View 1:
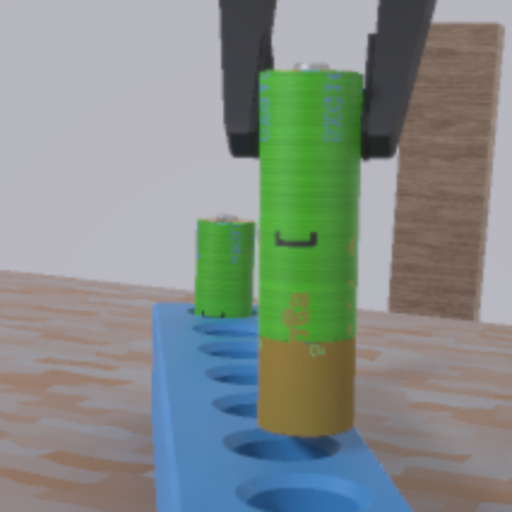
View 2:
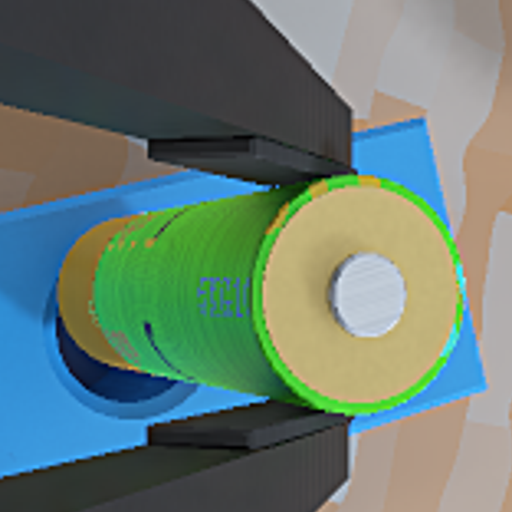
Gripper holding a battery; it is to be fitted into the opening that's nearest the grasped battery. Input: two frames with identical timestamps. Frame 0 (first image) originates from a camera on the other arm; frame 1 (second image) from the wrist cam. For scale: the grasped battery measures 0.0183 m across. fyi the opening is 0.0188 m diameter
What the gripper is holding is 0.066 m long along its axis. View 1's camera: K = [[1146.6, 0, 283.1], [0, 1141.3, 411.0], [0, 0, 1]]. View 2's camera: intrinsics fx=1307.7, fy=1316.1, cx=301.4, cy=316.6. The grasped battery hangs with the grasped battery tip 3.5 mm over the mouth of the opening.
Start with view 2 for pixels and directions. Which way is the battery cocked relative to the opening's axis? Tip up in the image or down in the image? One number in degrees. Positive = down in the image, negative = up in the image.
-1.9
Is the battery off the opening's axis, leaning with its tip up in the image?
yes
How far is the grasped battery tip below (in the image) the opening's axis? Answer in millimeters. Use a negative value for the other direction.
-4.4
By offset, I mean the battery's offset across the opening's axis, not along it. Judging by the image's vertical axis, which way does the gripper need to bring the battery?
Down
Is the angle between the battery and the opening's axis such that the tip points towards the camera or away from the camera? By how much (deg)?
1.0° away
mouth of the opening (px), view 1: [281, 443]
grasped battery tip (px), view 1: [305, 426]
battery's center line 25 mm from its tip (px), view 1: [307, 295]
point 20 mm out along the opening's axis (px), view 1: [286, 341]
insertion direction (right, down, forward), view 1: [-0.04, 0.97, 0.25]
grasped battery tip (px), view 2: [131, 292]
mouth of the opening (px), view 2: [133, 328]
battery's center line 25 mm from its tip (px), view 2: [196, 293]
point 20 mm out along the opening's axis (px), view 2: [185, 326]
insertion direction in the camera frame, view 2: [-0.41, 0.02, 0.91]
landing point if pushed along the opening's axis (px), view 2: [123, 293]
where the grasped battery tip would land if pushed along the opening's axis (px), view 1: [304, 443]
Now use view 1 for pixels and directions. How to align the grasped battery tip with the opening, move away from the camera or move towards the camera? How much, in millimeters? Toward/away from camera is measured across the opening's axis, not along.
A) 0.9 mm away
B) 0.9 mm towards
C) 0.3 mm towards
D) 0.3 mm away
B
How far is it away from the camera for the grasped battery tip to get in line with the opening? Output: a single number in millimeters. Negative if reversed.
-0.9
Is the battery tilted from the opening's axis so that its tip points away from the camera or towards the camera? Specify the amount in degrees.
1.0° towards
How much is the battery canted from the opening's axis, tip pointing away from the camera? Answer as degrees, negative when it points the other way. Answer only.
-1.0
